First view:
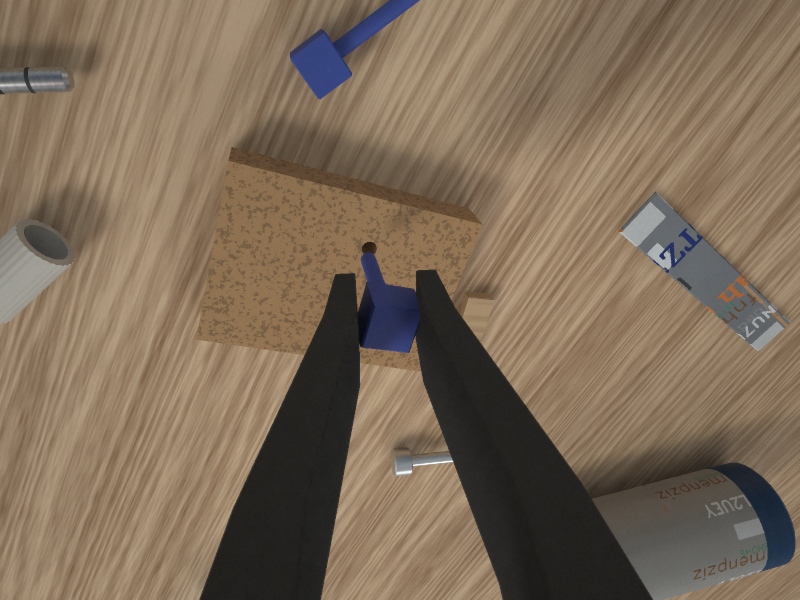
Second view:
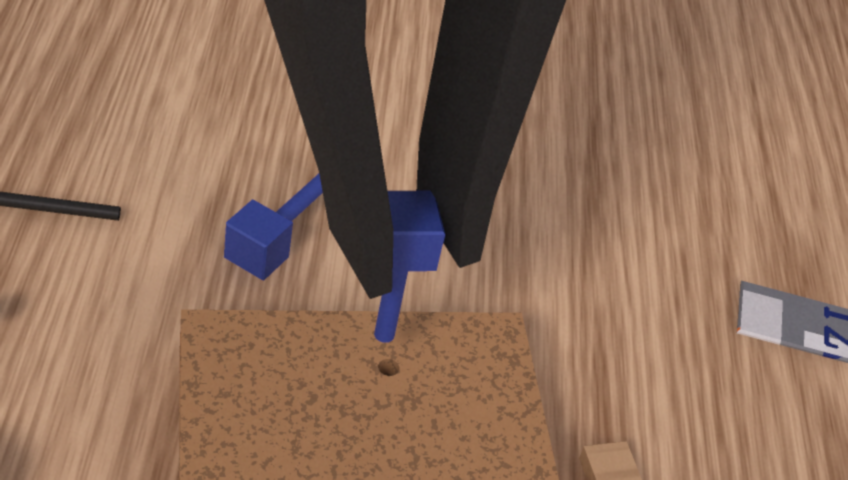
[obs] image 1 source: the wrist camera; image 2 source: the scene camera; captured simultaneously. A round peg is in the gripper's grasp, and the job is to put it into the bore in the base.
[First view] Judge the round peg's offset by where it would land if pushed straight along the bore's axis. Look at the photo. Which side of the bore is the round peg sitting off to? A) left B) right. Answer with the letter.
A
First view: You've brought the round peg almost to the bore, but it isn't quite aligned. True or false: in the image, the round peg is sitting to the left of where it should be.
True
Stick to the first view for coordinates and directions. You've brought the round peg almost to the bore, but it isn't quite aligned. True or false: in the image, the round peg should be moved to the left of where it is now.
False
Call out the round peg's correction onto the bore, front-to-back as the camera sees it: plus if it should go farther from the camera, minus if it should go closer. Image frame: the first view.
+2 mm
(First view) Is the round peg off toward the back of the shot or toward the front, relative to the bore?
Toward the front
